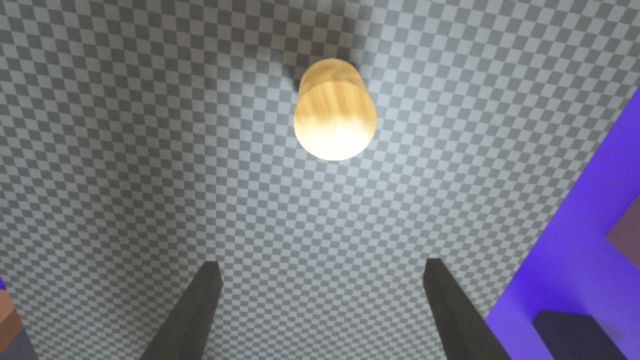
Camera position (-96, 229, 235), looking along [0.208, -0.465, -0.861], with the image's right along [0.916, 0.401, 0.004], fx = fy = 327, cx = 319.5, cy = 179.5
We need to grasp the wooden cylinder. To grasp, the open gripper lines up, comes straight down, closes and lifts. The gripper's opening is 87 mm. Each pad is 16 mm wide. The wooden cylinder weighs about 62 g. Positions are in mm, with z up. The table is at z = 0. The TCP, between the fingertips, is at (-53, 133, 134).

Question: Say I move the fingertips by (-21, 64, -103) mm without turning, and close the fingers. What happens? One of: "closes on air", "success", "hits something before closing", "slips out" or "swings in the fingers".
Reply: slips out

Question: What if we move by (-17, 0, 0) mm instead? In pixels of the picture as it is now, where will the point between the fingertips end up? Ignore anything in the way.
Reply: (284, 259)
